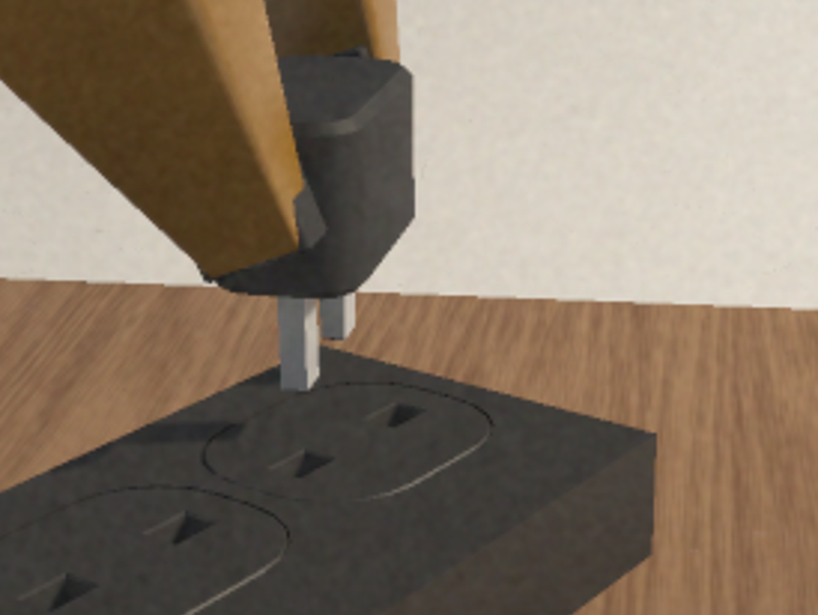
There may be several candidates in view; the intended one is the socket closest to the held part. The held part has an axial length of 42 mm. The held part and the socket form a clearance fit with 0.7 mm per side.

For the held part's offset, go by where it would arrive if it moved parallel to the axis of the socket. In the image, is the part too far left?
Yes

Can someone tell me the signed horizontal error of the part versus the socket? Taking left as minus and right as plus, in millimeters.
-4.1 mm

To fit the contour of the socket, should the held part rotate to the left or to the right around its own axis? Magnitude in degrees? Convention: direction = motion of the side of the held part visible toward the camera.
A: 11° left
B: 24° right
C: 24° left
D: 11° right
C

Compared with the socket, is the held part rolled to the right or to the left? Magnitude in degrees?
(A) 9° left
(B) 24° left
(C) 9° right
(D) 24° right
D

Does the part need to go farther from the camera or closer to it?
Closer to the camera, by 15.3 mm.

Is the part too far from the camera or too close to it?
Too far from the camera, by 15.3 mm.

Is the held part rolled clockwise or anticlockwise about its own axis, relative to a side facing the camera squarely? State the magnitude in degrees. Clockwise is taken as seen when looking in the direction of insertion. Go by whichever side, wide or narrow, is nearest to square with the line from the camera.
Clockwise, 16°
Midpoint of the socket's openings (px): (350, 438)
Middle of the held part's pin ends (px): (320, 358)
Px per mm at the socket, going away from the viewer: 2.7
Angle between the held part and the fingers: 22°
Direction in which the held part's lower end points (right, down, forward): [-0.02, 0.92, 0.39]

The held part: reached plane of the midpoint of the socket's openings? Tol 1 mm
No
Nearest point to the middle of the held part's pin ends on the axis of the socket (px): (348, 395)
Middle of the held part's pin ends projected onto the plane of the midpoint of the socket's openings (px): (321, 399)
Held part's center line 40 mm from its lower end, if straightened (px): (311, 103)
